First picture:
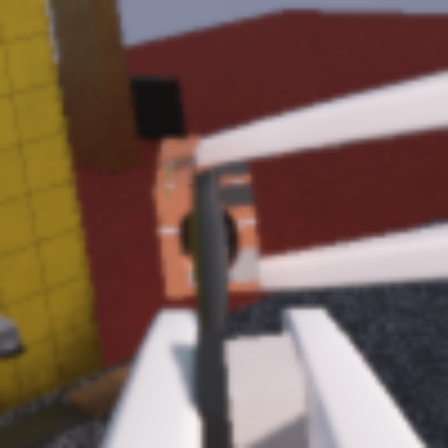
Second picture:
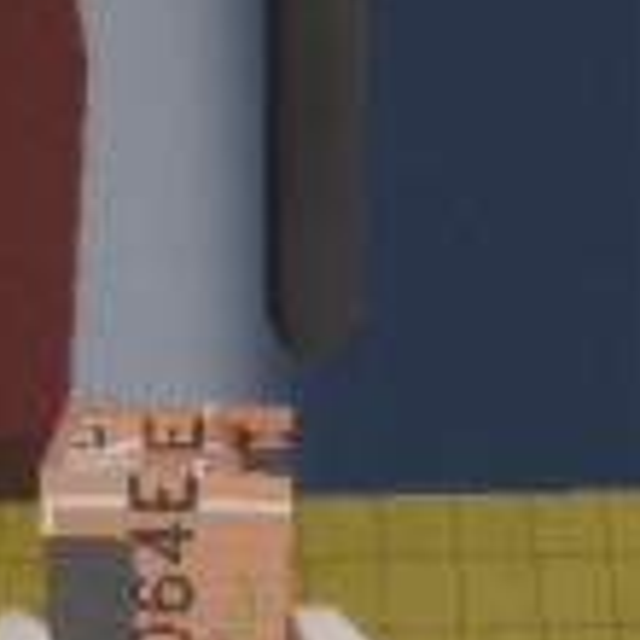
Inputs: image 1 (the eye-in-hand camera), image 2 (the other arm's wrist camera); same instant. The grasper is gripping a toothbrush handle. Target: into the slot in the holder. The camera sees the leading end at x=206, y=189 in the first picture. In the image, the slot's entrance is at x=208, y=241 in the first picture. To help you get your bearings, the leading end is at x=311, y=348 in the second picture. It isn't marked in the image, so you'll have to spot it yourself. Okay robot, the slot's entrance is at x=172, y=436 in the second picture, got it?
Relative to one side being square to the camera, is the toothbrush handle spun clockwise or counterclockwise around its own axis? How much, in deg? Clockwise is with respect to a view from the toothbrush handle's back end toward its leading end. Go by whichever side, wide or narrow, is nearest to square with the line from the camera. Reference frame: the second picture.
Can't tell exactly from this view: somewhere between 16° clockwise and 13° counterclockwise. A closer look or another angle would help.
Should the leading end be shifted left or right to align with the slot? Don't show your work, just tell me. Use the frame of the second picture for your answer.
left
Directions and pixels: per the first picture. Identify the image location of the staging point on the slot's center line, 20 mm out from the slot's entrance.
x=210, y=265
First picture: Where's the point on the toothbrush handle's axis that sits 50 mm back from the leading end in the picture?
x=209, y=251
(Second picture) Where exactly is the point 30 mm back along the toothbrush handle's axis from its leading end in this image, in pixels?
x=315, y=81
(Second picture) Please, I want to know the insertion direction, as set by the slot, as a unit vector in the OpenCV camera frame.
[0.01, 0.92, 0.40]
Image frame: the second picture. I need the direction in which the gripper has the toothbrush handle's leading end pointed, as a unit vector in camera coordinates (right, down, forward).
[0.02, 0.92, 0.39]
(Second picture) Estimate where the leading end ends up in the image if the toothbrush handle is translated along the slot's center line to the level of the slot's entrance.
x=307, y=442
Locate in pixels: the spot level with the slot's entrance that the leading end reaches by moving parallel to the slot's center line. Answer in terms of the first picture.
x=205, y=178
